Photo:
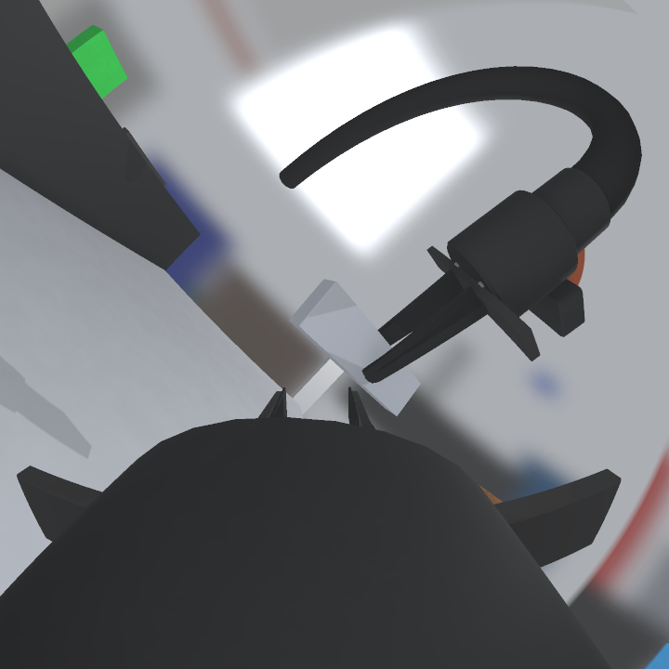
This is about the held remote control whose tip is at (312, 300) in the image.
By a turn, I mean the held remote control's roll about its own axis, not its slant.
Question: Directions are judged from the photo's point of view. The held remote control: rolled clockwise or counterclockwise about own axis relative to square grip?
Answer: Counterclockwise

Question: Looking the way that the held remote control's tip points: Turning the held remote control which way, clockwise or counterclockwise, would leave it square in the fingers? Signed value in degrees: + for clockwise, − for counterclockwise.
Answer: -30.0

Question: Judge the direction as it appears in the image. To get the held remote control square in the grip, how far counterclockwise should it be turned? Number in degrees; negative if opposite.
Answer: -30.0

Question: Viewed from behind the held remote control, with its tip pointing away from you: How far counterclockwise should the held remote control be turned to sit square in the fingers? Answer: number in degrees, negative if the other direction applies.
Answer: 30.0
